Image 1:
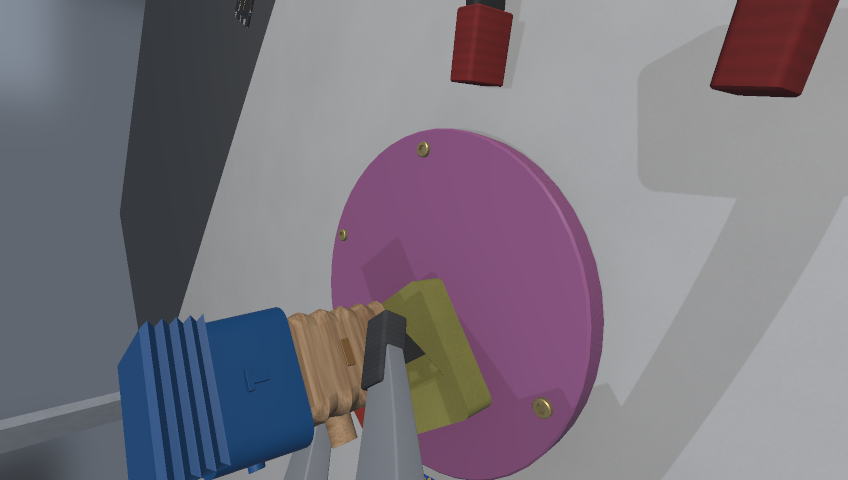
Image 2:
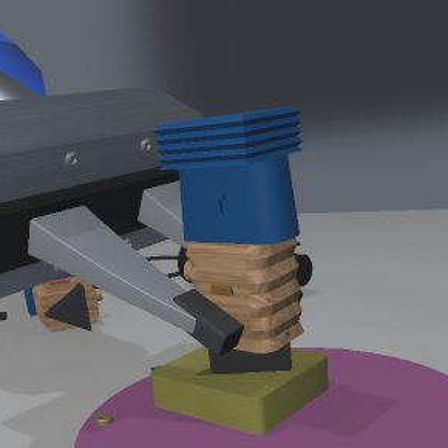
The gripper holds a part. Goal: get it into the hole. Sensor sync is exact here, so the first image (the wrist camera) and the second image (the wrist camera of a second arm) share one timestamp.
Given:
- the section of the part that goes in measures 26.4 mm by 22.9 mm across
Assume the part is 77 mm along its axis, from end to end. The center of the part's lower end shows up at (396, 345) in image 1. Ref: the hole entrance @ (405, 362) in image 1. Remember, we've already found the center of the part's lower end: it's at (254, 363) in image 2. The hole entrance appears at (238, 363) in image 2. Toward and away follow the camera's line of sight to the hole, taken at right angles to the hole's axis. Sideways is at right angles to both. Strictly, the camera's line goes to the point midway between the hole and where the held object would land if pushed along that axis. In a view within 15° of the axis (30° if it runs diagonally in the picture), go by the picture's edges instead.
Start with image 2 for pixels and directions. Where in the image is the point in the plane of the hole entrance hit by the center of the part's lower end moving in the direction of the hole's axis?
(254, 367)
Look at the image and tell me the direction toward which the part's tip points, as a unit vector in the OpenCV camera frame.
[0.13, 0.91, 0.40]
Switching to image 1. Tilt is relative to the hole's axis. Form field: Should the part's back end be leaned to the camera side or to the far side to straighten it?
The back end should be leaned 3.3° to the far side.
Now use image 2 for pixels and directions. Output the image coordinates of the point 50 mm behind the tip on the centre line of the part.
(236, 212)
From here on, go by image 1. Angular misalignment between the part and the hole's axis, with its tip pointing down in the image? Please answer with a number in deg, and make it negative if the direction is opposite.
0.4
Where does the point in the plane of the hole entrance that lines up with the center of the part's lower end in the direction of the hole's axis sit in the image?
(398, 344)
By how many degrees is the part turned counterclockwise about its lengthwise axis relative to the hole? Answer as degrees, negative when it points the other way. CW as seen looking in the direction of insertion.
0.0
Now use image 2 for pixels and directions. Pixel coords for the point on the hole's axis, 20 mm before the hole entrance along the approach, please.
(233, 307)
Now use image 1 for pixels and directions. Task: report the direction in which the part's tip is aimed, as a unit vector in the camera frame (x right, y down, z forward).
[0.67, 0.01, 0.74]
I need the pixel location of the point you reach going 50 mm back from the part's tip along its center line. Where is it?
(260, 382)
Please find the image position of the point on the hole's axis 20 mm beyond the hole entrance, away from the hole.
(359, 378)
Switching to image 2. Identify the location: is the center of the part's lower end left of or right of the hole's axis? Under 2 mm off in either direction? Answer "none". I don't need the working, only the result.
Right
